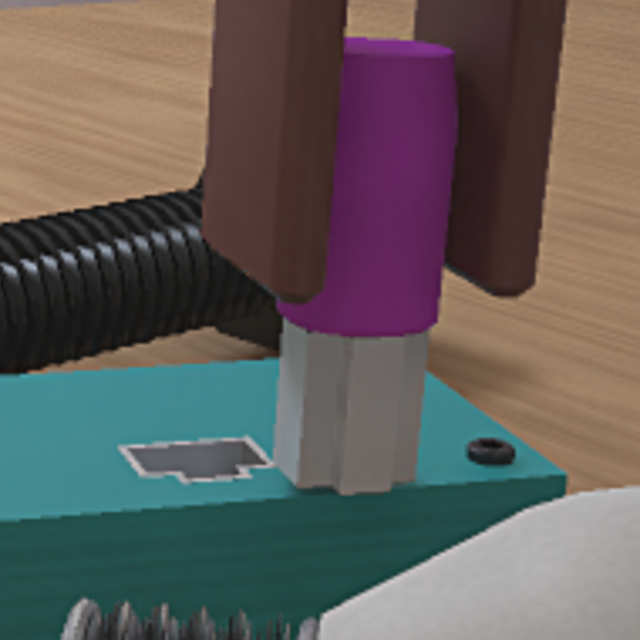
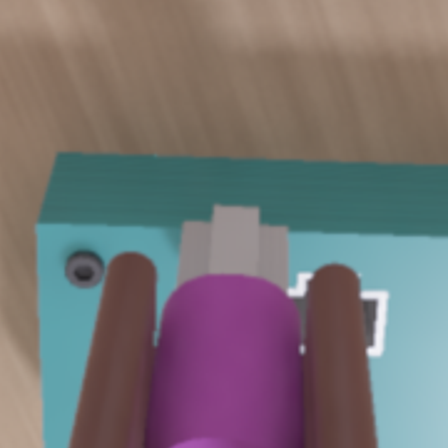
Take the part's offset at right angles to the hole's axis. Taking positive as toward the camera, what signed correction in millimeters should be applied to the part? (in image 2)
-11 mm
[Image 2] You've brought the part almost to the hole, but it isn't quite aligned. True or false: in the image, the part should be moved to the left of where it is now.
False
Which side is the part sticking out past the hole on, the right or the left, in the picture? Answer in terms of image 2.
left
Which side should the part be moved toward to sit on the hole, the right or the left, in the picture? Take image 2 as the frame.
right
